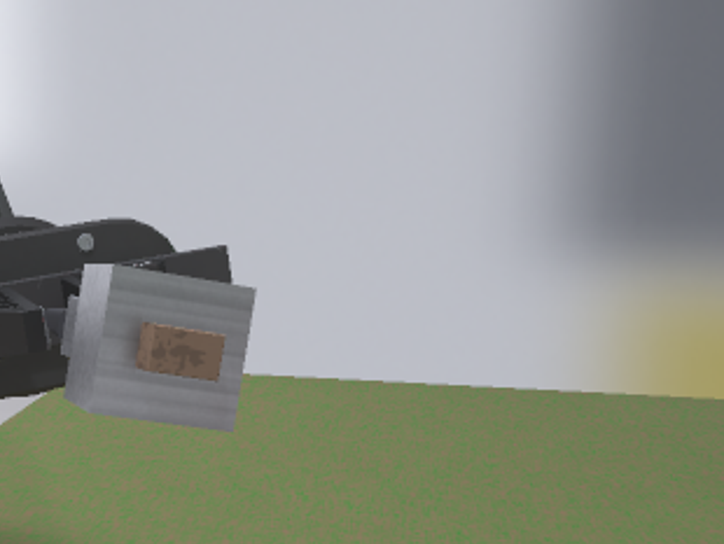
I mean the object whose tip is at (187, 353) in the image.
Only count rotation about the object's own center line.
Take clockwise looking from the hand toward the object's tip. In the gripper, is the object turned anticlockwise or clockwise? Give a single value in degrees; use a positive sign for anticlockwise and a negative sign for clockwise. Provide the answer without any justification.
19

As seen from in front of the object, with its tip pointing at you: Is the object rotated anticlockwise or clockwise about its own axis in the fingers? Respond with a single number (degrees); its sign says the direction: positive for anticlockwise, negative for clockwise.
-19

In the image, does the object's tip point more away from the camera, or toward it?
Toward
